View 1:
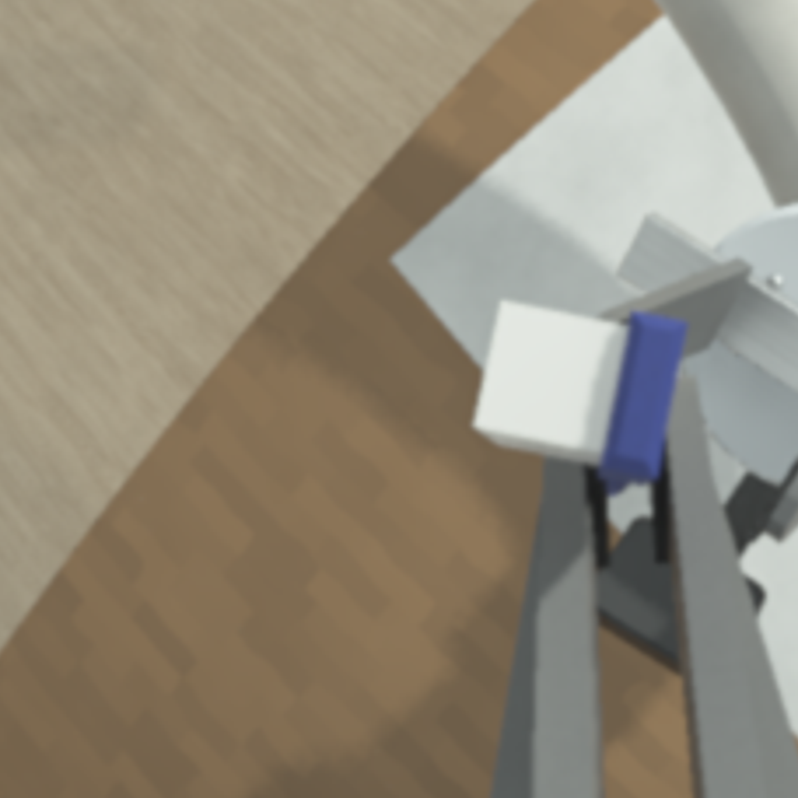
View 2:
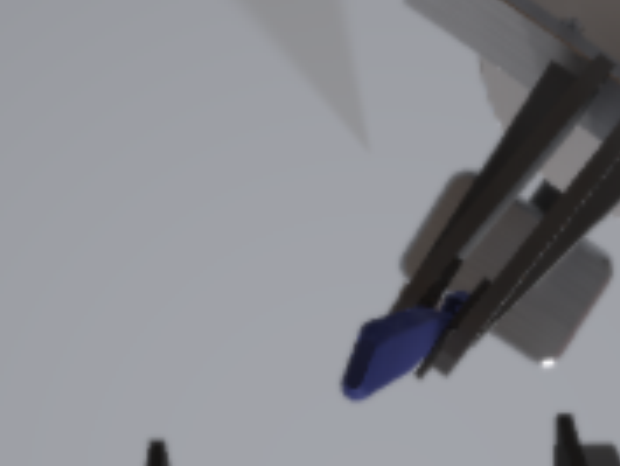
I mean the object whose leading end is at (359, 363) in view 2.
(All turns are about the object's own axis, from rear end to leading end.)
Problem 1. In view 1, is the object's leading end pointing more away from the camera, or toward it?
Away
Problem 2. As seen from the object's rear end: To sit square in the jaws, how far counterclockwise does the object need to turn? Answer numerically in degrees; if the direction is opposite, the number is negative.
15
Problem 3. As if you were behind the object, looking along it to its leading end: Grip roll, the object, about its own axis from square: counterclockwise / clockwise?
Clockwise
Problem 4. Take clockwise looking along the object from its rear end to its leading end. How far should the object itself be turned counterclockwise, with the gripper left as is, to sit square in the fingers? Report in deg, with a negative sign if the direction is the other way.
15
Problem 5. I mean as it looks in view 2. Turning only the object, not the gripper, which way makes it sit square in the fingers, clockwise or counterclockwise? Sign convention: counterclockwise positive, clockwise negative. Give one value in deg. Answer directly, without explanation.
-15
